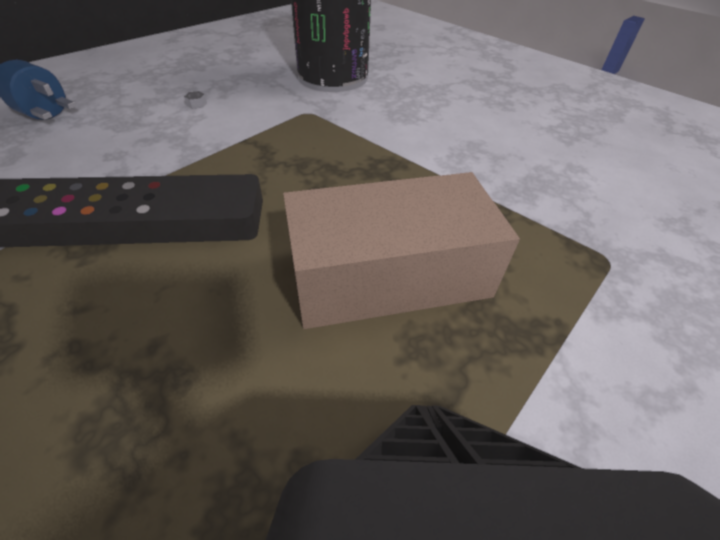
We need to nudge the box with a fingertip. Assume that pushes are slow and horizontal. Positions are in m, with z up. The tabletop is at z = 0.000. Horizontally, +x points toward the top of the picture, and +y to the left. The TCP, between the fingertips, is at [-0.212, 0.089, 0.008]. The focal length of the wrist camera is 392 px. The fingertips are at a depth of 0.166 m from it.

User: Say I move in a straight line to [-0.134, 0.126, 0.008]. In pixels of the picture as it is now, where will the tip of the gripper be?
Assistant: [342, 276]

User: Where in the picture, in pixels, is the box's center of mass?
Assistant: [392, 246]

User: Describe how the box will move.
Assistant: It slides, and turns clockwise by about 25° (seen from above).
